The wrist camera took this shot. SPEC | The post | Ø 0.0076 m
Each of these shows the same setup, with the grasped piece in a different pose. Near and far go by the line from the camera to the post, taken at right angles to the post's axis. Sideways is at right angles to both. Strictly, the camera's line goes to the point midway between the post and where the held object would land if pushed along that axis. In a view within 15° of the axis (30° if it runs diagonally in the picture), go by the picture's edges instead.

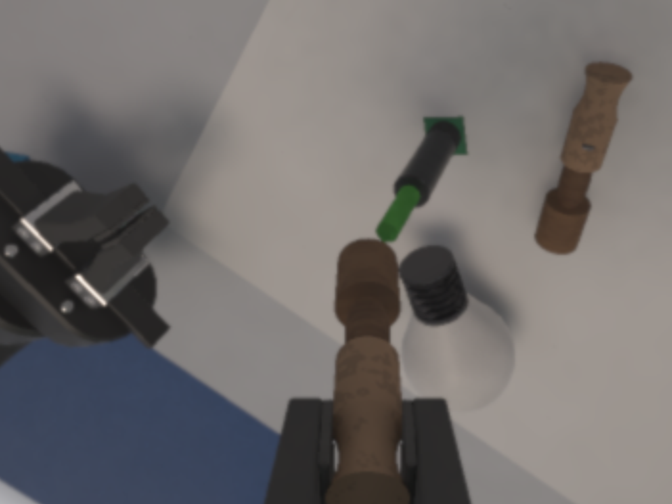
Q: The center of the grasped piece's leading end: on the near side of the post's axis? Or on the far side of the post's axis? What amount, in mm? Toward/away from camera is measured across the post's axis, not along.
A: Far side, 1.7 mm
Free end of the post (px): (384, 235)
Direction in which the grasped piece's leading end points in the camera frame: [0.00, -0.49, 0.87]

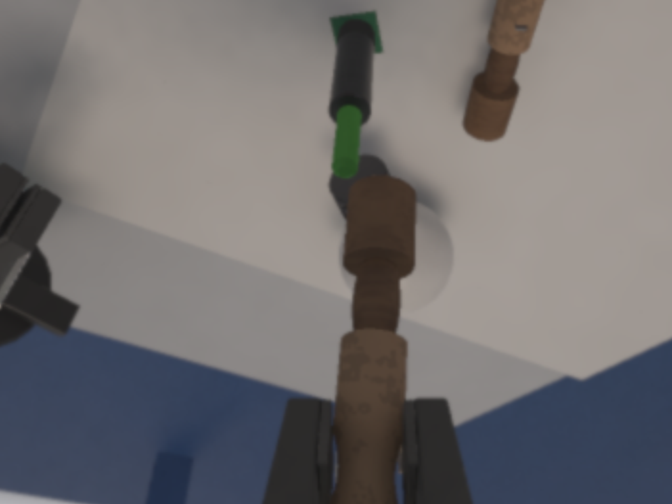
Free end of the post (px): (344, 171)
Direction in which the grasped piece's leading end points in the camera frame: [0.06, -0.83, 0.55]

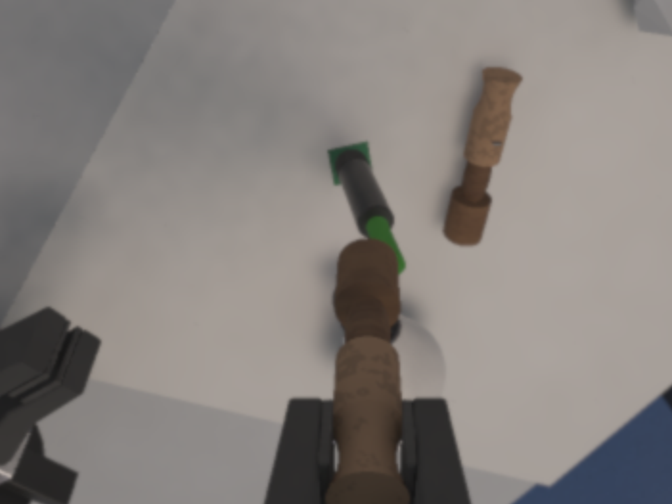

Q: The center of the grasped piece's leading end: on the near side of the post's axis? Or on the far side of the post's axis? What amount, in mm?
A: Near side, 8.0 mm
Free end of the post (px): (395, 269)
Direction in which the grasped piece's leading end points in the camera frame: [0.00, -0.49, 0.87]

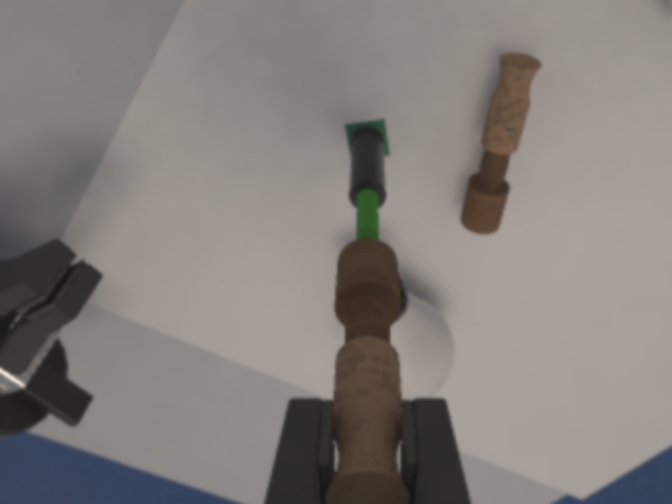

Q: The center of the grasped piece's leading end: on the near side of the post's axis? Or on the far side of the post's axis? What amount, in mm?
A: 0.0 mm
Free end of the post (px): (367, 240)
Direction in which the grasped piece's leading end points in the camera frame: [0.00, -0.49, 0.87]

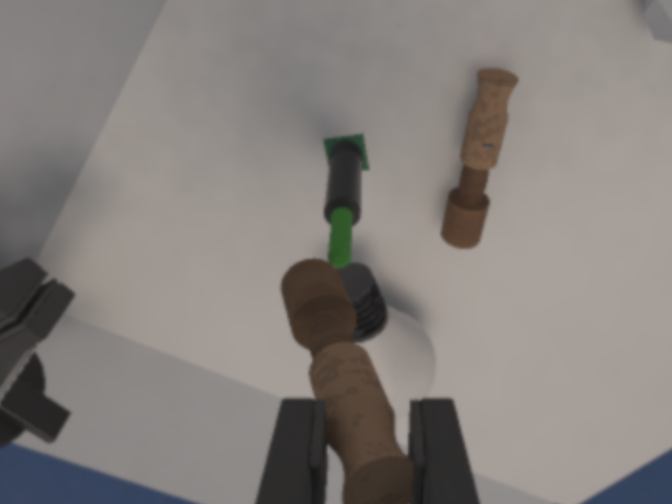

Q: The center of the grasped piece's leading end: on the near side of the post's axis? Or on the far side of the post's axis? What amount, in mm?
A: Far side, 2.5 mm
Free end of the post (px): (339, 260)
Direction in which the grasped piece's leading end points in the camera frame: [-0.26, -0.38, 0.89]
